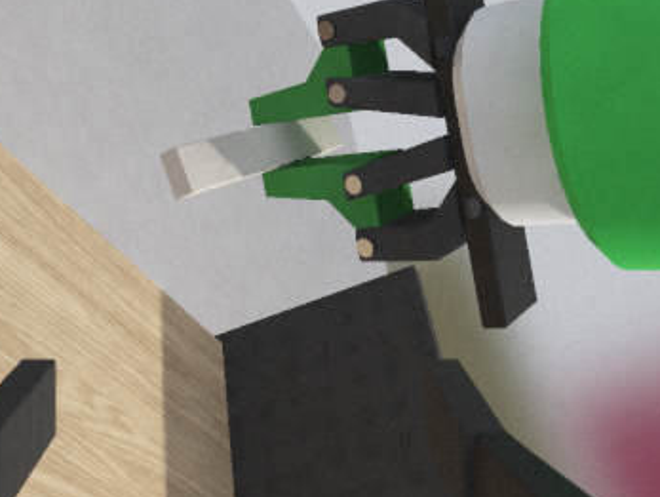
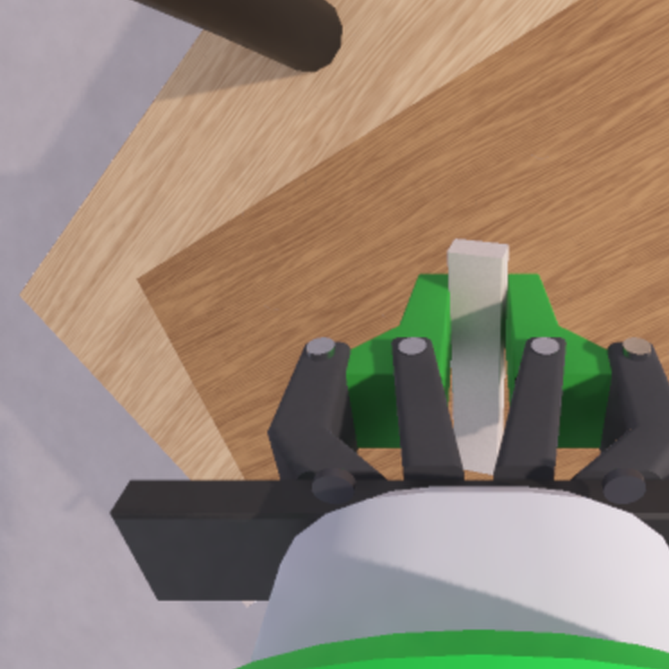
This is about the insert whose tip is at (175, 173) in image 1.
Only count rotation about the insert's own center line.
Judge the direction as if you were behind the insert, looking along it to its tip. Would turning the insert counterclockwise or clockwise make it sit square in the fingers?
Counterclockwise
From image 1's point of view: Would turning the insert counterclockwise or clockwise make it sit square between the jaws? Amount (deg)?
Clockwise, 14°
